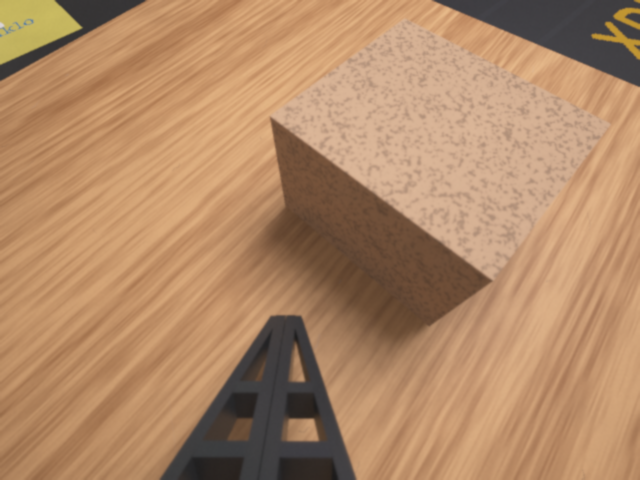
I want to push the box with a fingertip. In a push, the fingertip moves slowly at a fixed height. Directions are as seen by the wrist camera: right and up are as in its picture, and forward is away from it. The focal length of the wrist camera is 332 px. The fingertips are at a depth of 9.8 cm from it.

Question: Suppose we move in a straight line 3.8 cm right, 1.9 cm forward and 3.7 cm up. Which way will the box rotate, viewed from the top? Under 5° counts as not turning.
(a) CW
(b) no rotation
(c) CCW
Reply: b
